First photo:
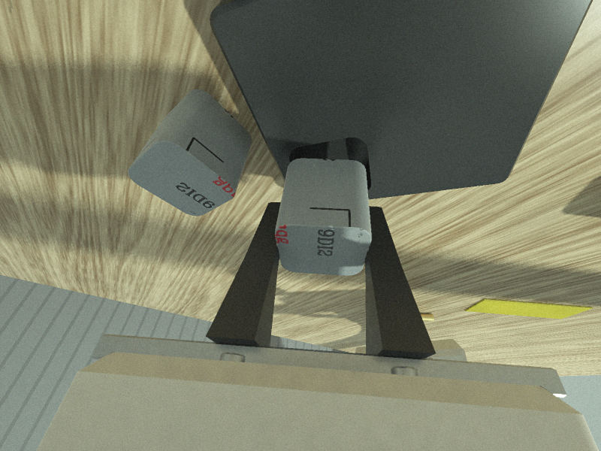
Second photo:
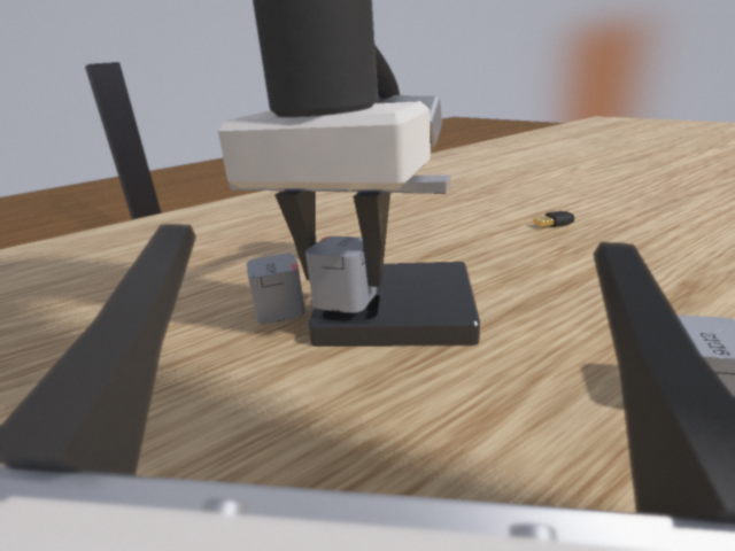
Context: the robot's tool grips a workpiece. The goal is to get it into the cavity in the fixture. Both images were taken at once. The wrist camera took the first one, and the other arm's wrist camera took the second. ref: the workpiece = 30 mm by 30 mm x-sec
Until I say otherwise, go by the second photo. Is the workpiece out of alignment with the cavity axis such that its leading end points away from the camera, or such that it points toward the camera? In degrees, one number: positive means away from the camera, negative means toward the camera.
-2
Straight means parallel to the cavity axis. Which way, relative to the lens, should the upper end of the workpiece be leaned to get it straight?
Toward the lens
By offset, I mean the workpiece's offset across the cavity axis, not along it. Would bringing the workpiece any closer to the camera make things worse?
Yes
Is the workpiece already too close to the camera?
Yes
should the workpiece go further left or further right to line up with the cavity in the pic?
further right
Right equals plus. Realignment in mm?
3 mm
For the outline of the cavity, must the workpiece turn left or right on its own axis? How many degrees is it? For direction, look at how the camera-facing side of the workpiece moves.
14 deg right
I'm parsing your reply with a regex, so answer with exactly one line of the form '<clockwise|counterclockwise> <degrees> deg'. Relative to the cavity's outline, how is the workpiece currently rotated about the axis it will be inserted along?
clockwise 14 deg
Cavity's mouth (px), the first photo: (331, 173)
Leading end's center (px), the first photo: (325, 188)
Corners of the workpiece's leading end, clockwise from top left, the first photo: (286, 157), (368, 160), (357, 214), (291, 211)
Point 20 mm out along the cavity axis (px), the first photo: (330, 210)
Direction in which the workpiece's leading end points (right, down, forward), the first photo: [0.08, -0.79, 0.60]
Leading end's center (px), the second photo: (345, 298)
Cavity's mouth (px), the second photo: (351, 305)
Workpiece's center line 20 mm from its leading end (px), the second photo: (341, 265)
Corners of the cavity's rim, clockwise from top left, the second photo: (329, 293), (380, 292), (376, 319), (320, 320)
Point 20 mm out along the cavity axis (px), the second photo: (348, 273)
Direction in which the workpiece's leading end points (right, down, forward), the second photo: [0.07, 0.92, 0.39]
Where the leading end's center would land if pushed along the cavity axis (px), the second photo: (346, 308)
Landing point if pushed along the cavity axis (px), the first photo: (325, 178)
